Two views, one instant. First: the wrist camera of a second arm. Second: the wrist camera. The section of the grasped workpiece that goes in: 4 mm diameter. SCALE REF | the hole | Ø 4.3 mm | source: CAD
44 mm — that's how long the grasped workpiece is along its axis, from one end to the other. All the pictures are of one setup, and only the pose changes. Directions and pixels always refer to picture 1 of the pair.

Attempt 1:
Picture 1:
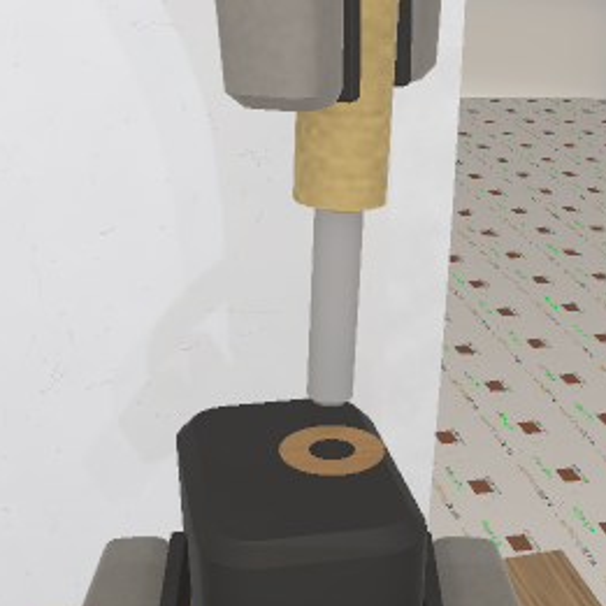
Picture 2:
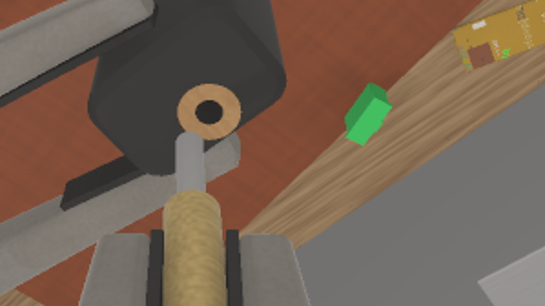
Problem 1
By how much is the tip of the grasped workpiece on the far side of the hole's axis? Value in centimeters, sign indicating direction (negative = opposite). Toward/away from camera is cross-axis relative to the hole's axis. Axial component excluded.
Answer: -0.33

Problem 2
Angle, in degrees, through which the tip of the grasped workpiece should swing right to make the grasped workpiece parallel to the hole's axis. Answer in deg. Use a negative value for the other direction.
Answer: 3

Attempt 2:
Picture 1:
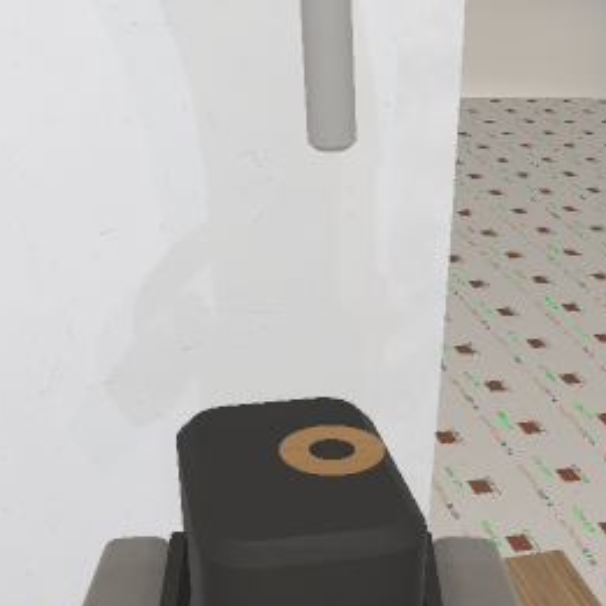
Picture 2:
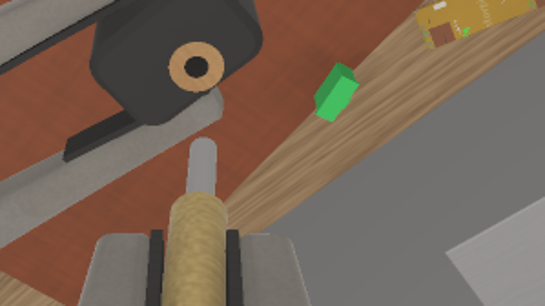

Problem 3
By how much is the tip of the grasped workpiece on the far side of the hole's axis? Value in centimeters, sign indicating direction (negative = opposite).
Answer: 0.00

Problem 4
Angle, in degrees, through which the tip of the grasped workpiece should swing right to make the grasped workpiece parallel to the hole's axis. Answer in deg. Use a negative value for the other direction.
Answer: -2

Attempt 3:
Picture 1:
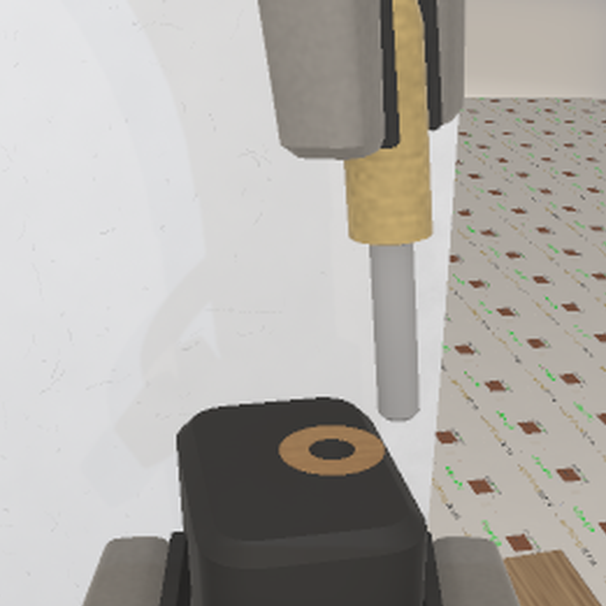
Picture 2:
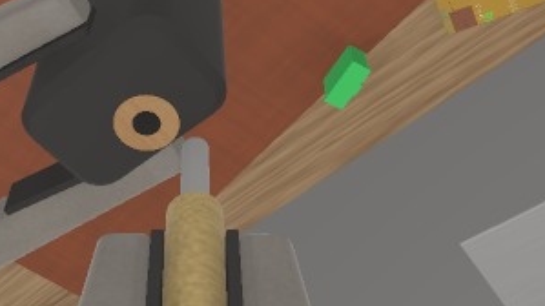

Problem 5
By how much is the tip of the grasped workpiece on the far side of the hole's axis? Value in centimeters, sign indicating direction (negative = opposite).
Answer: 0.50

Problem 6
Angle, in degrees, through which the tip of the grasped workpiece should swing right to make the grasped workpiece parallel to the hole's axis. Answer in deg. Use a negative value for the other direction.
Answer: -4
